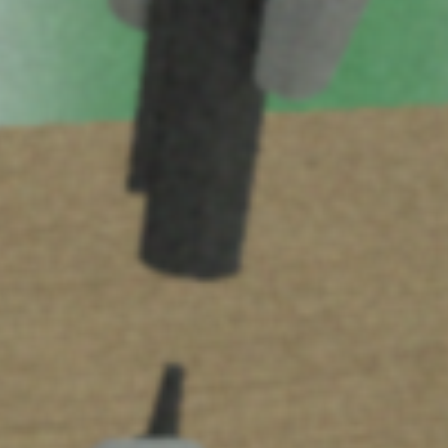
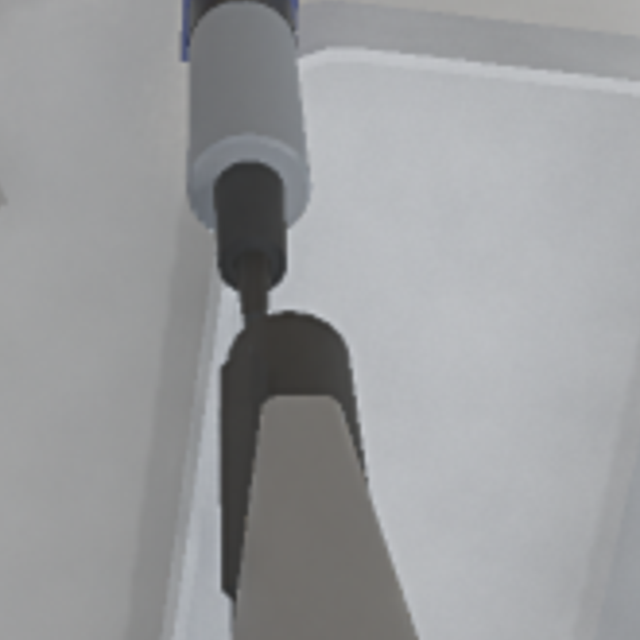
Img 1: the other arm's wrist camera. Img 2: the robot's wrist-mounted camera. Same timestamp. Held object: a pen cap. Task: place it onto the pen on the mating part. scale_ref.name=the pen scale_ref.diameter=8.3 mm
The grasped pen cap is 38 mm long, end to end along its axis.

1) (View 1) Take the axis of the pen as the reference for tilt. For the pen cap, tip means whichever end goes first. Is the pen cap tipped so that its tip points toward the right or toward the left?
Its tip points toward the right.

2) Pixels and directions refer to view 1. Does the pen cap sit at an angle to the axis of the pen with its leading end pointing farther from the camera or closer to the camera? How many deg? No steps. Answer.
2° closer

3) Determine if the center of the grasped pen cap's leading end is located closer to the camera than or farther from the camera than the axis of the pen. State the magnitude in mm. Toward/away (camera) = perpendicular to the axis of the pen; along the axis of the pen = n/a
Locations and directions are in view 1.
4 mm farther

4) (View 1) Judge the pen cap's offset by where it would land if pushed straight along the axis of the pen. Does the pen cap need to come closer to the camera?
Yes.
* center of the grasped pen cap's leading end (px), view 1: (188, 264)
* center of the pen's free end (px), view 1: (175, 366)
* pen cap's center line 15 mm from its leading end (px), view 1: (207, 135)
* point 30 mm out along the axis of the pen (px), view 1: (222, 110)
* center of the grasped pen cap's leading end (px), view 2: (288, 362)
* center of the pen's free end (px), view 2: (255, 322)
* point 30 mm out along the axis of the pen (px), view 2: (265, 531)
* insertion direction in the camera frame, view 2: [0.00, -0.45, 0.89]
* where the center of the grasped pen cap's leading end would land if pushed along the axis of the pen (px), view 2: (283, 296)
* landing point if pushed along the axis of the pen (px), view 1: (172, 352)

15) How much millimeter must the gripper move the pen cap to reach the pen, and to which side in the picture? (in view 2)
3 mm to the left

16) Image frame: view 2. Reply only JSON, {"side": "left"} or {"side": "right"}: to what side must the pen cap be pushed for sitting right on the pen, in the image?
{"side": "left"}
